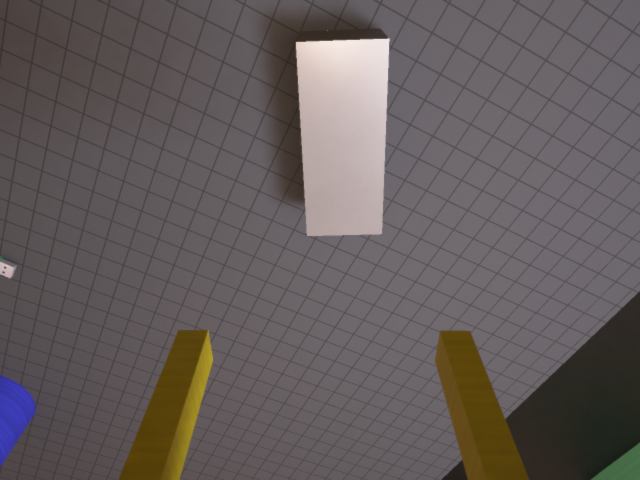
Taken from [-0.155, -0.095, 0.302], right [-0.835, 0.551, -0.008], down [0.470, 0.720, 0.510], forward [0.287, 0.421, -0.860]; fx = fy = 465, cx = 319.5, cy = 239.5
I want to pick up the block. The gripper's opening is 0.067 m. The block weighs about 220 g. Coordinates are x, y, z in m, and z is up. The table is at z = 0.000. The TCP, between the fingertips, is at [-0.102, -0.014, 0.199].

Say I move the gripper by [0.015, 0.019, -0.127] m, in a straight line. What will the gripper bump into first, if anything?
Nothing

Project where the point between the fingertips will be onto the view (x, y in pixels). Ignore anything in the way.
[320, 215]

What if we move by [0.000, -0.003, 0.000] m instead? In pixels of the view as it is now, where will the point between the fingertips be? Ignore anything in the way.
[318, 337]

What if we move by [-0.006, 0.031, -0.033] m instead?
[382, 327]
